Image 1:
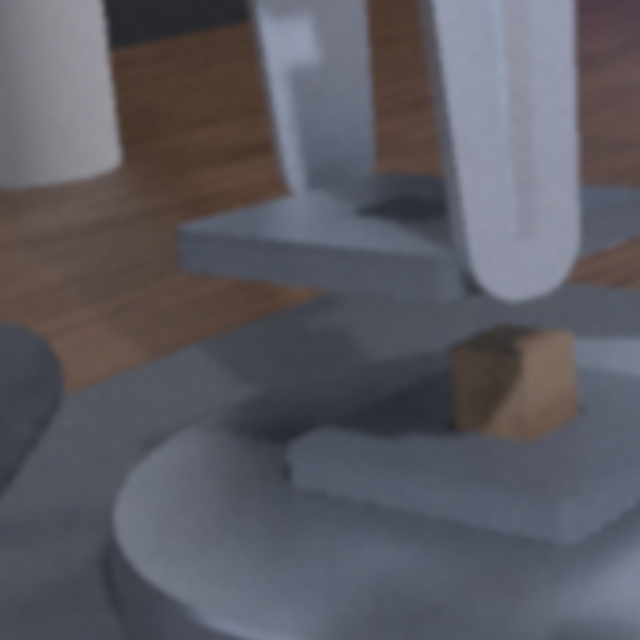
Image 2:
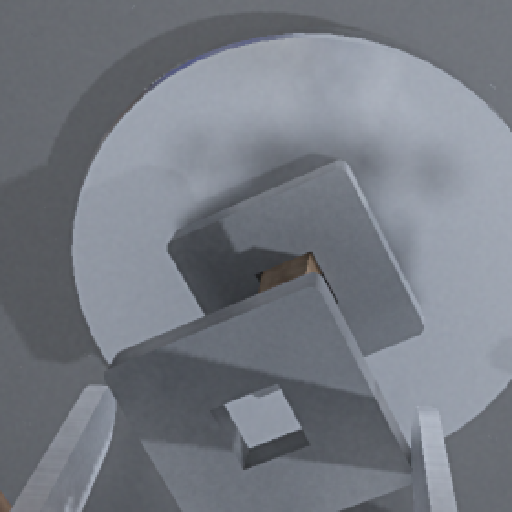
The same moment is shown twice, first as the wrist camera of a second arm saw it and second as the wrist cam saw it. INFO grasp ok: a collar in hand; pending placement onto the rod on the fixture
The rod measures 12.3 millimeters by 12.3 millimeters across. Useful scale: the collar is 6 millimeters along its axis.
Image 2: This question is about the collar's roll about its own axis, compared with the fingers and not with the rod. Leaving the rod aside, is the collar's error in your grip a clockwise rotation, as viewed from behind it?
No

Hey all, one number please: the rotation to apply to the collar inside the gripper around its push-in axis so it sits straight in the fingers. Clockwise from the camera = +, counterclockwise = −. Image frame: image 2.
29°

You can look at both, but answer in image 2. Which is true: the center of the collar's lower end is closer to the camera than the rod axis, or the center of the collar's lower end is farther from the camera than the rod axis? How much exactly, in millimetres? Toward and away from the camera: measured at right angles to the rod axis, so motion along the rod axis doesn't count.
farther, 12 mm

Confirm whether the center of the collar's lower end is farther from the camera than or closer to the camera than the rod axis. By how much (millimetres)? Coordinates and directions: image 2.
farther, 12 mm
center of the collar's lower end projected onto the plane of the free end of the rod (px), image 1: [424, 349]
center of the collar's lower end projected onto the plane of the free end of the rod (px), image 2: [273, 361]
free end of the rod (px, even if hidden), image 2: [291, 317]
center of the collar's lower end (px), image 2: [265, 407]
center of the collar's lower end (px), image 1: [415, 251]
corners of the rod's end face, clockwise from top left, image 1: [448, 346], [499, 322], [572, 332], [522, 357]

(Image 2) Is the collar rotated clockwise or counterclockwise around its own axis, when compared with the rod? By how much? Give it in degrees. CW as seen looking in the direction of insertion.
0°
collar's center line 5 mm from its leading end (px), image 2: [260, 424]
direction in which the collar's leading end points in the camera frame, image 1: [0.06, 0.98, 0.18]
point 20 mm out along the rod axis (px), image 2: [281, 380]
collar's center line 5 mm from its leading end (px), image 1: [413, 214]
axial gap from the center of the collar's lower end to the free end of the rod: 14 mm
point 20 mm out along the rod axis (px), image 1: [499, 197]
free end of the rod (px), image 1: [510, 339]

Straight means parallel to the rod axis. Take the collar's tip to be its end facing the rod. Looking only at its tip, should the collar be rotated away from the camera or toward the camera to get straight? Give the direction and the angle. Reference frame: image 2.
Toward the camera, 2°

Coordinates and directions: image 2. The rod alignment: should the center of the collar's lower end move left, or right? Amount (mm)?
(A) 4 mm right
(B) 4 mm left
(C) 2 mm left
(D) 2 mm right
D

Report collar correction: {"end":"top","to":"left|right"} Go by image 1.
{"end":"top","to":"left"}
